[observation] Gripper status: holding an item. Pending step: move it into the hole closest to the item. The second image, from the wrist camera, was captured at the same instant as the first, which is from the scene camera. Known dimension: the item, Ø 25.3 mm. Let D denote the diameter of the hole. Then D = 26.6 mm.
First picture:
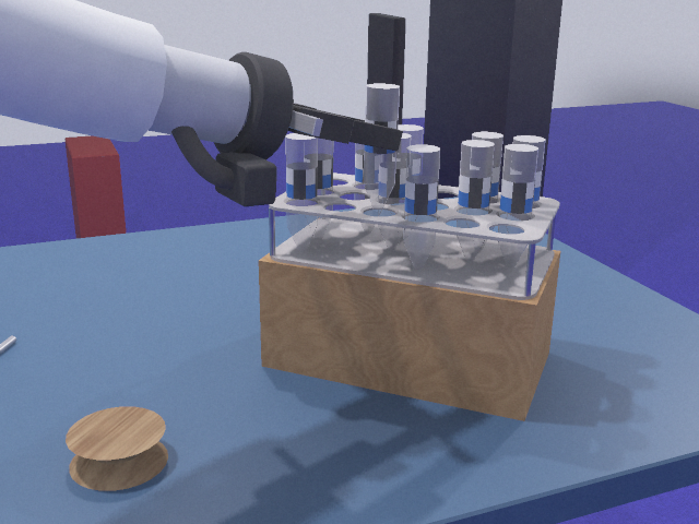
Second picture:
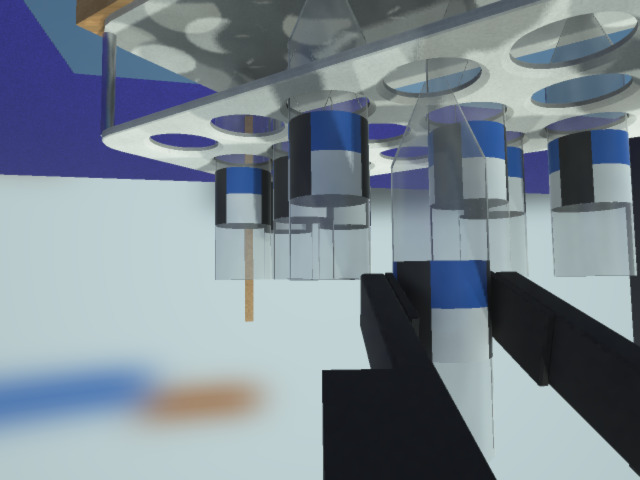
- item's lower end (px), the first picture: [377, 210]
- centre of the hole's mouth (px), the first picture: [379, 210]
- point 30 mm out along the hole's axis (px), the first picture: [380, 174]
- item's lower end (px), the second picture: [435, 83]
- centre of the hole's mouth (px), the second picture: [431, 84]
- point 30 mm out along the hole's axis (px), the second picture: [434, 191]
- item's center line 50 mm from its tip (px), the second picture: [439, 265]
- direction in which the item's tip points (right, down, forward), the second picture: [-0.01, -1.00, 0.05]
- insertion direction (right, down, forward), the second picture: [-0.01, -1.00, 0.07]
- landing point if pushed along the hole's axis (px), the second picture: [435, 82]
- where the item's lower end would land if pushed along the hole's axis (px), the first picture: [377, 210]

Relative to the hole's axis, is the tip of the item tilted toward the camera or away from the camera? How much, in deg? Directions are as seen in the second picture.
toward, 1°

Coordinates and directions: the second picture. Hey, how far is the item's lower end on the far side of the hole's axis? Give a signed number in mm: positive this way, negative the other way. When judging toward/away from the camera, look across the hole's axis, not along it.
-0.8

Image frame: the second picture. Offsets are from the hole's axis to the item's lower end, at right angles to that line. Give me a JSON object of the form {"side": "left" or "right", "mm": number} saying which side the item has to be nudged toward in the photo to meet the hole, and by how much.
{"side": "left", "mm": 1.1}

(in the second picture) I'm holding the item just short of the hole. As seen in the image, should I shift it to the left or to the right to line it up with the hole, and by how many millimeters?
To the left, 1.1 mm

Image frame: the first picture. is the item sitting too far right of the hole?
no

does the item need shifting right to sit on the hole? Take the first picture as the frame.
yes

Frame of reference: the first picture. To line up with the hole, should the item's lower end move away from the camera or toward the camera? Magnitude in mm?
toward, 0.1 mm

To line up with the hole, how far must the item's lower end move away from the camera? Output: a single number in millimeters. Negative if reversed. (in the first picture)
-0.1
